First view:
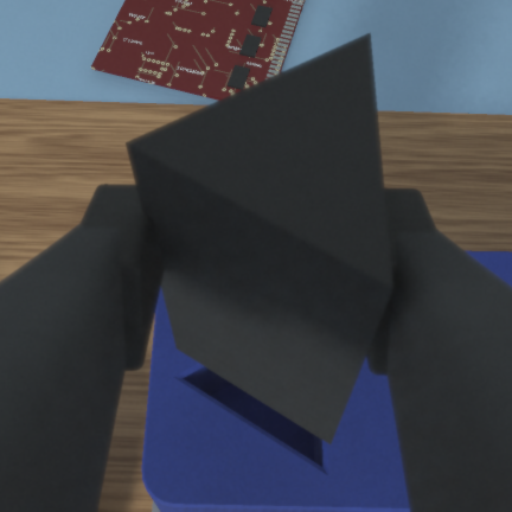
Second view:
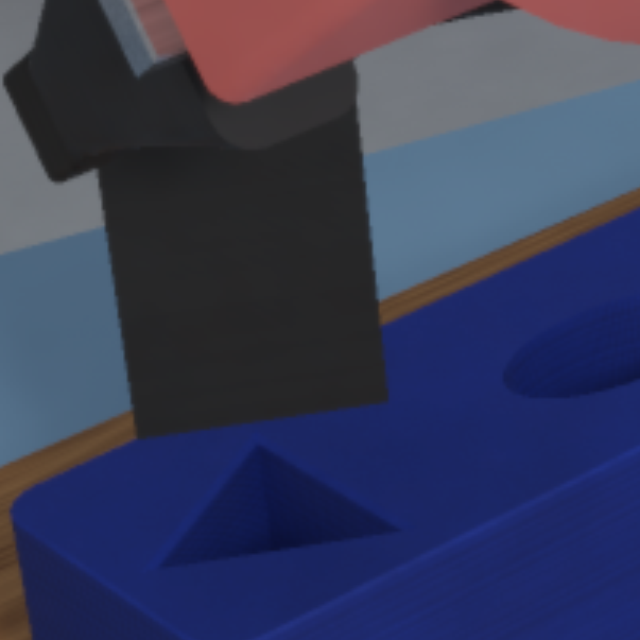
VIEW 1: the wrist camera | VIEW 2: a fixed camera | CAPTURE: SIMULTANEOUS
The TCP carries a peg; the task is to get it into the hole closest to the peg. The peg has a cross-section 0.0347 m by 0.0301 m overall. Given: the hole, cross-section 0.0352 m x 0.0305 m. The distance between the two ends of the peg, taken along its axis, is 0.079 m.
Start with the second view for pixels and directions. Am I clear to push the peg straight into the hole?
Yes. It's lined up and straight, so guide it straight in.
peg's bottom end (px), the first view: (276, 350)
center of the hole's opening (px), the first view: (274, 378)
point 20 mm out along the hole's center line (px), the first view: (276, 350)
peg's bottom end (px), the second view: (255, 385)
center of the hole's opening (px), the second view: (271, 508)
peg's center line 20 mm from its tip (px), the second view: (239, 258)
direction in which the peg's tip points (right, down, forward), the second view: [0.10, 0.87, 0.48]
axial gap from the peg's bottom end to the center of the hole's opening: 20.1 mm
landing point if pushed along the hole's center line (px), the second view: (271, 508)
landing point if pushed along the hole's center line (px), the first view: (274, 378)
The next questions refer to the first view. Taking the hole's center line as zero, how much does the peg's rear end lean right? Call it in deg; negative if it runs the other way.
0
